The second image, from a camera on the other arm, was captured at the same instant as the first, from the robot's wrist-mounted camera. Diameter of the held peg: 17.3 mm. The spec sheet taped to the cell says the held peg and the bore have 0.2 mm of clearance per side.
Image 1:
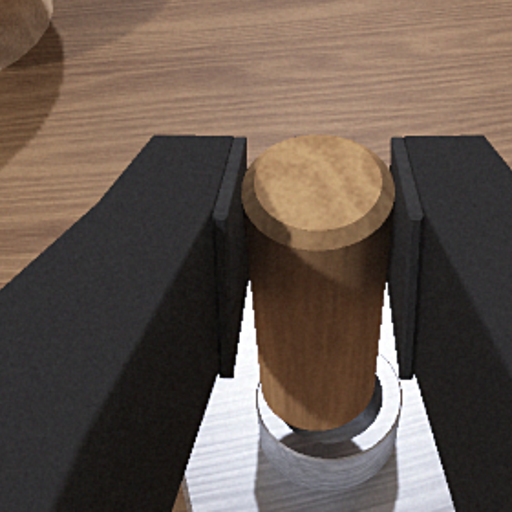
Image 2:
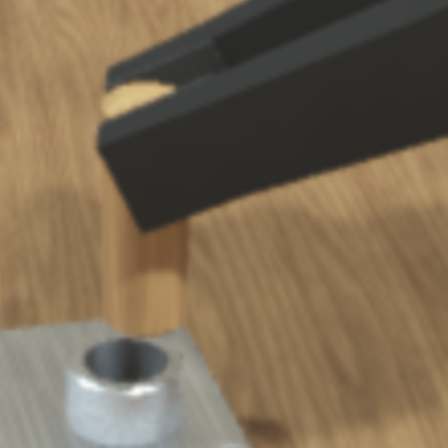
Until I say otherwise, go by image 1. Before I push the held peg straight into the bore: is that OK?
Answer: No. Move the held peg 2 mm to the right and 4 mm further from the camera. Then guide it straight in.
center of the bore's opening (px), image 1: [329, 395]
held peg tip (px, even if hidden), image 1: [317, 384]
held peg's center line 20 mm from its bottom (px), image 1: [317, 316]
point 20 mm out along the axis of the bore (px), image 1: [330, 333]
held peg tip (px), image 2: [144, 319]
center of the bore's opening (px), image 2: [125, 360]
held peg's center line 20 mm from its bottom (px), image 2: [145, 231]
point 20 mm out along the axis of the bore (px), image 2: [126, 274]
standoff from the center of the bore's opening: 11 mm
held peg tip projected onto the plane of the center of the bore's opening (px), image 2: [143, 365]
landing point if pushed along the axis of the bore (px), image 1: [317, 415]
